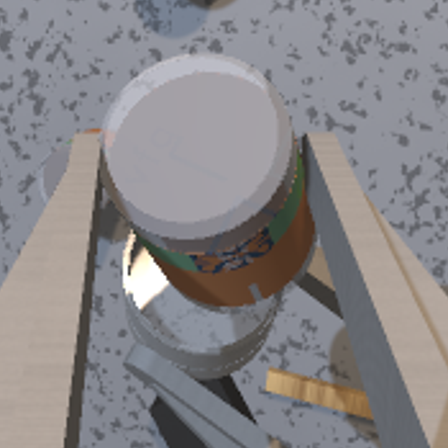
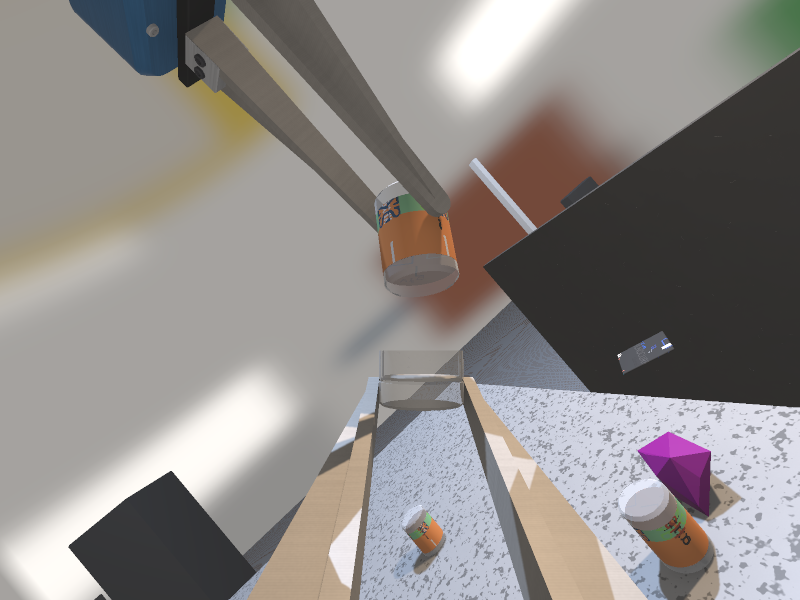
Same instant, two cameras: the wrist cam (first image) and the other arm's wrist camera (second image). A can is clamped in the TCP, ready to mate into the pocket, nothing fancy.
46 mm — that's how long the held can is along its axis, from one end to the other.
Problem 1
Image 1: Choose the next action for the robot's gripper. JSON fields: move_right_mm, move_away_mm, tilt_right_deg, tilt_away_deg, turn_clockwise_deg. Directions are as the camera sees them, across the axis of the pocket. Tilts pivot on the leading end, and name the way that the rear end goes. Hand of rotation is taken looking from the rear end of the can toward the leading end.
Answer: {"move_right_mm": -5.8, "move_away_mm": 1.3, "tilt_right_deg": 13, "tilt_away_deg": 3, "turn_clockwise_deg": 0}
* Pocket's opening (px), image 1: [203, 268]
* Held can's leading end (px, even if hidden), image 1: [236, 231]
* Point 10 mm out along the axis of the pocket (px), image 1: [205, 253]
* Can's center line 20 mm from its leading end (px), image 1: [218, 194]
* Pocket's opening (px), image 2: [420, 350]
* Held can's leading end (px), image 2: [422, 285]
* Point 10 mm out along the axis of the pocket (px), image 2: [420, 328]
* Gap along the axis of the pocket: 29 mm
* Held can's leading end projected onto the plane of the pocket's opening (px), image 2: [423, 350]
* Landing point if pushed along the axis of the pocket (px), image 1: [227, 278]
